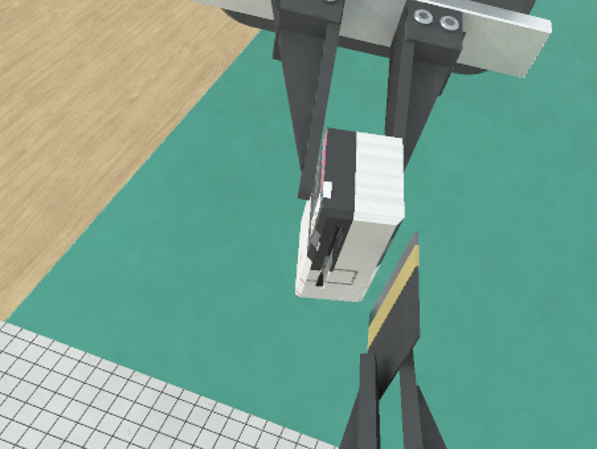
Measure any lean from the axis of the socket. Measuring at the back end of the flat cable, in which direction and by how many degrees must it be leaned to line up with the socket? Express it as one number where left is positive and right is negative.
-2°
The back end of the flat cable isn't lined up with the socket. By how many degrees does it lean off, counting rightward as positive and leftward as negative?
-2°
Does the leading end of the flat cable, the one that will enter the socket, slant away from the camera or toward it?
away
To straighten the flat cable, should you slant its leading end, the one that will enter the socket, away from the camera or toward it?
toward
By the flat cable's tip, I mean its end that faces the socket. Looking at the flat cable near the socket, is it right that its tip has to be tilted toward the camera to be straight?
Yes
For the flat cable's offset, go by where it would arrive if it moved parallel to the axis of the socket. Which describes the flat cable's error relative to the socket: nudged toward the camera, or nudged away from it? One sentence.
It's nudged toward the camera.
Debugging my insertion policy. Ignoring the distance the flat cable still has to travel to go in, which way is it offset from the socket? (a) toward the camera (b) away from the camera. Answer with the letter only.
a
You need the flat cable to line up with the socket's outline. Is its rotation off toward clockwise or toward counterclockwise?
It's off toward clockwise.
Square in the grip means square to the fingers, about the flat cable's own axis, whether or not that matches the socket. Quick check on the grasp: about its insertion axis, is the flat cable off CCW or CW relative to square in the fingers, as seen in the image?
CW
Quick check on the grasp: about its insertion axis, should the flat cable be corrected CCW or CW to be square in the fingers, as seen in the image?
CCW
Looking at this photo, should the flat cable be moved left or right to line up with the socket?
It should be moved left.
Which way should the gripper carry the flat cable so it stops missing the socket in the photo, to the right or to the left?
It should carry it to the left.
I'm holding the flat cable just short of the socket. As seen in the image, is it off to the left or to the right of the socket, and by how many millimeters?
To the right, 14.4 mm
